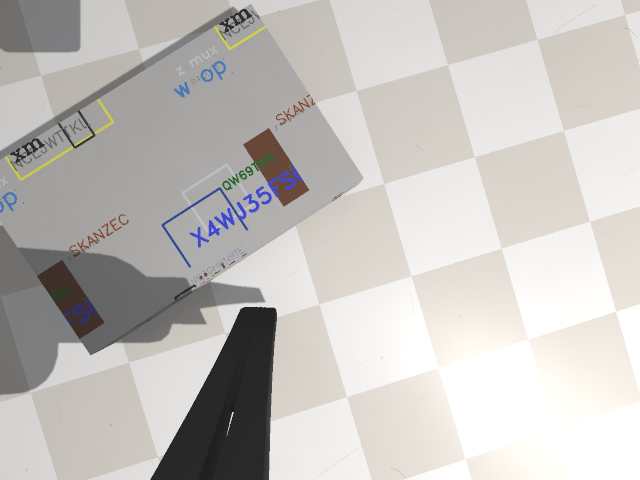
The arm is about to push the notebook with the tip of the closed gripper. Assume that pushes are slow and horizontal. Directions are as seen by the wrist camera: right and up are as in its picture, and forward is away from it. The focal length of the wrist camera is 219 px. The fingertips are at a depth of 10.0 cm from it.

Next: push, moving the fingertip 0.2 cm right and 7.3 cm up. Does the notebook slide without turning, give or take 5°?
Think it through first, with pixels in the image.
The push goes from (259, 310) to (263, 149).
In the image, it goes mostly up.
The center of mass is at (180, 181).
The push's line passes right of the center of mass.
Pushing up, right of the center of mass, turns it counterclockwise.
Answer: No

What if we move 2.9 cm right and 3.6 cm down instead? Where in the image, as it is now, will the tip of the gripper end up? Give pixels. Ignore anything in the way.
(324, 389)
